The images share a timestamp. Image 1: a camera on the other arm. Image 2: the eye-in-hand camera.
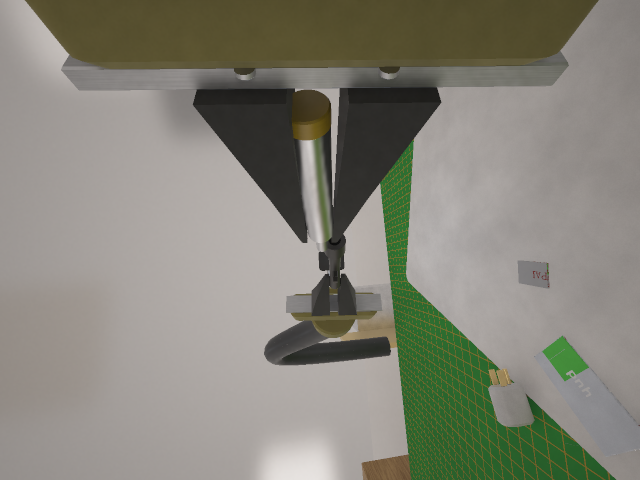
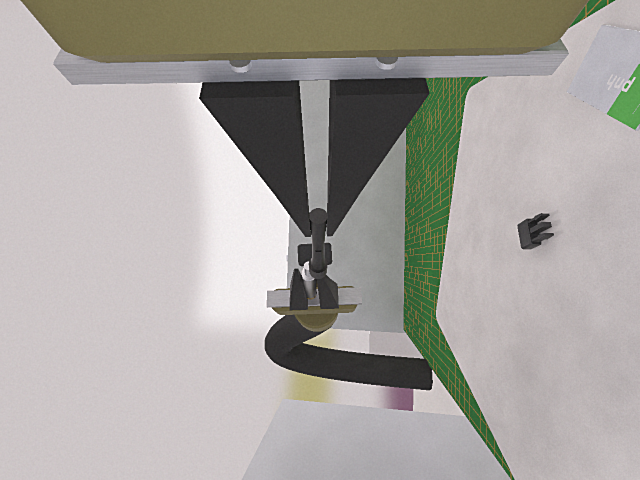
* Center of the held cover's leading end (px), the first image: x=334, y=240
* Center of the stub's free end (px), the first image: x=322, y=246
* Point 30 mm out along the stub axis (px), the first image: x=324, y=262
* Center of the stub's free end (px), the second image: x=308, y=265
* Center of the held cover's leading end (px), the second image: x=318, y=270
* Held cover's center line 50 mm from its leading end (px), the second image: x=318, y=243
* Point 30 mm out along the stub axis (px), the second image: x=307, y=253
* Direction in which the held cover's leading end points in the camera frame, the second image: [-0.02, 0.46, 0.89]
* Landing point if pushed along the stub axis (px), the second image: x=318, y=271
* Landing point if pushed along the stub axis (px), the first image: x=334, y=239
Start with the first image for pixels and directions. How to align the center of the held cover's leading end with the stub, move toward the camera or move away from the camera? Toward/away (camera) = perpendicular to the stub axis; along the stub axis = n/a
Toward
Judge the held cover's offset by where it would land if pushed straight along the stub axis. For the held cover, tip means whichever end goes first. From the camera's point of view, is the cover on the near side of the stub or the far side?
The far side.
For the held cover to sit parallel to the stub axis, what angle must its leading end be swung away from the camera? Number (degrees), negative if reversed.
-4.3
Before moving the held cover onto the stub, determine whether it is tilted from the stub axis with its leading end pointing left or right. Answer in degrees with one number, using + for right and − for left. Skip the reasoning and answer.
+0.4
